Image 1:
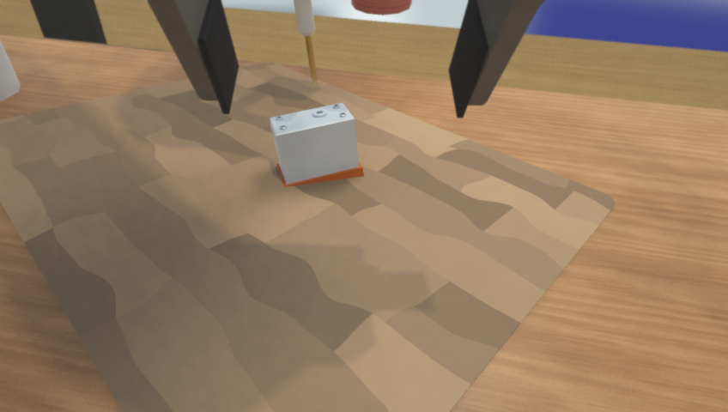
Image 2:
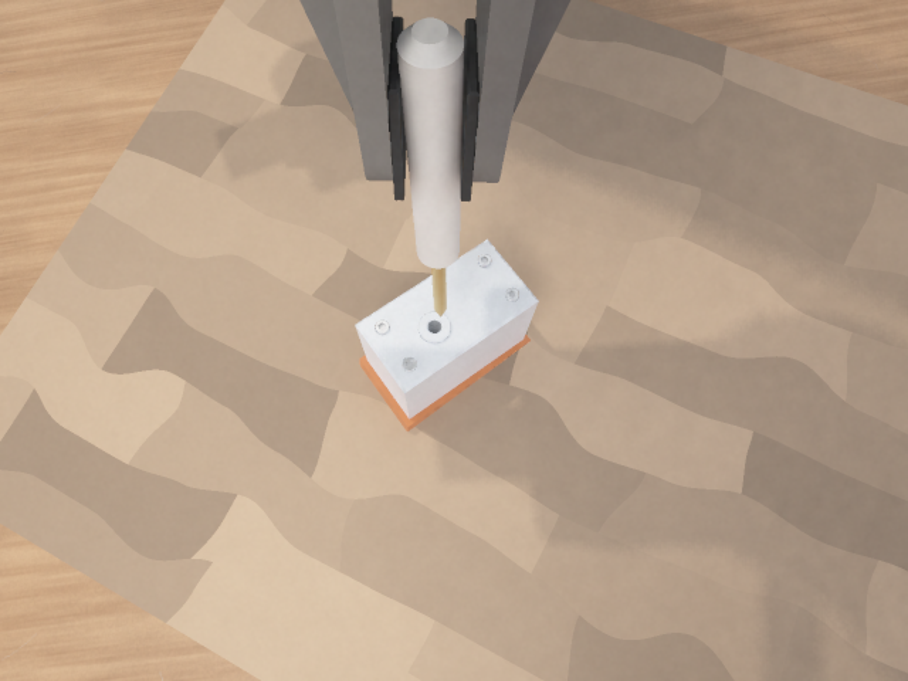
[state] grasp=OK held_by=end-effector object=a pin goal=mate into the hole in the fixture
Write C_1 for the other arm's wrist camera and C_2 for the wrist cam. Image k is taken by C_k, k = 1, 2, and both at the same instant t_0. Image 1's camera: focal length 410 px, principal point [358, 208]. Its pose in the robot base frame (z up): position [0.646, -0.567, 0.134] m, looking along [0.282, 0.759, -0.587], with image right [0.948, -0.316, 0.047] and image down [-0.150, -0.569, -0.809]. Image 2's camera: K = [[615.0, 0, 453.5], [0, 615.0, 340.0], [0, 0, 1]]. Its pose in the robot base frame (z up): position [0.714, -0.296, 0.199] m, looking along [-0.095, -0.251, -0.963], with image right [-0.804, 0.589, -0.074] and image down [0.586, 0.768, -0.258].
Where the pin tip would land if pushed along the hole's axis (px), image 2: [440, 335]
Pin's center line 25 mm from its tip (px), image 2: [438, 264]
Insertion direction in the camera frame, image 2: [-0.03, 0.33, 0.94]
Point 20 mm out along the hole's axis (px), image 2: [434, 297]
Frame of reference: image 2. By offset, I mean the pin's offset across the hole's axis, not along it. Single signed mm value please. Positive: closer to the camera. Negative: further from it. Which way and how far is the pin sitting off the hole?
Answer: 2.8
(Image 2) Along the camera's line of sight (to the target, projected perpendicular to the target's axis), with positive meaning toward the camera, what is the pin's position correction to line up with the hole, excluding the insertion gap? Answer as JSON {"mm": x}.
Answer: {"mm": -2.8}
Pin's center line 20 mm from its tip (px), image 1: [310, 50]
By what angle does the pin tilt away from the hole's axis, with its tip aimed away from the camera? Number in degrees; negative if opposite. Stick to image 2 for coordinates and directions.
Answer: -4
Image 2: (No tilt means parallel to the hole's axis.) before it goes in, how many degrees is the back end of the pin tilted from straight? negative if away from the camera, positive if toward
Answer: -4°
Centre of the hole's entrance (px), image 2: [434, 326]
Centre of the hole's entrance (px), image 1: [319, 111]
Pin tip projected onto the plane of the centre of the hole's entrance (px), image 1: [318, 109]
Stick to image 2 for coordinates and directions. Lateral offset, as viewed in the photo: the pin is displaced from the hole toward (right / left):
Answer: Right
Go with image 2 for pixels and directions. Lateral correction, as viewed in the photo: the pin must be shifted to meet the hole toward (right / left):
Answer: Left
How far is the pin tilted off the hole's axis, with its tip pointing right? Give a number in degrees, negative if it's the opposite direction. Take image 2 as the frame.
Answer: 1
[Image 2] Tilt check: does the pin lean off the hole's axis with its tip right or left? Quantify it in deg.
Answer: Right, 1°
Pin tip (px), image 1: [315, 85]
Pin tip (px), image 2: [440, 316]
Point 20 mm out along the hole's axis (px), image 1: [314, 78]
